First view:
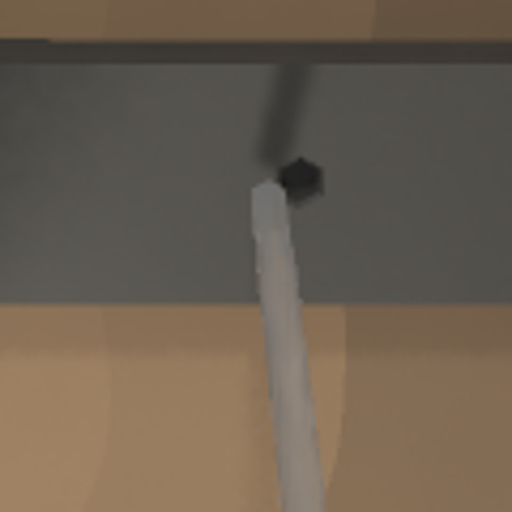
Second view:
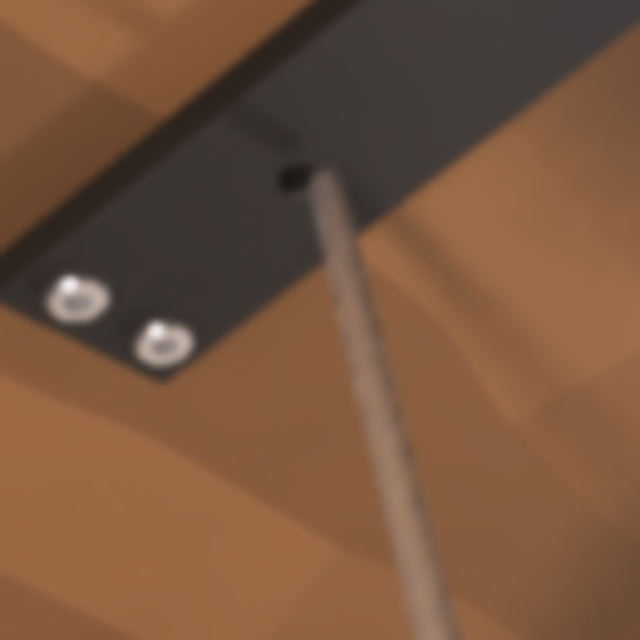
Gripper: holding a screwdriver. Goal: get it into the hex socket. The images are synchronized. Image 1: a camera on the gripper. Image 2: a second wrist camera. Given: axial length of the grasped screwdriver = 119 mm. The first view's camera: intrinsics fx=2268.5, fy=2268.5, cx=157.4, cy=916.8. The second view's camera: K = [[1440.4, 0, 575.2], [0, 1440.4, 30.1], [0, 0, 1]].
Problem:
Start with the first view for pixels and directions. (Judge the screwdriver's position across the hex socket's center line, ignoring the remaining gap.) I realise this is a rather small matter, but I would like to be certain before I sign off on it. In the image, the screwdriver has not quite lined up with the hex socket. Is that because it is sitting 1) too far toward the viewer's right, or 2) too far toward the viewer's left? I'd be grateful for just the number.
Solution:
2
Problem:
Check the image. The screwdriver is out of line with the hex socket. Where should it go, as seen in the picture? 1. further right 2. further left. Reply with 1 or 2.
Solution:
1
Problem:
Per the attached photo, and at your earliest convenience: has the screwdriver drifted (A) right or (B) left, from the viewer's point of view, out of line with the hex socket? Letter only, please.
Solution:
B
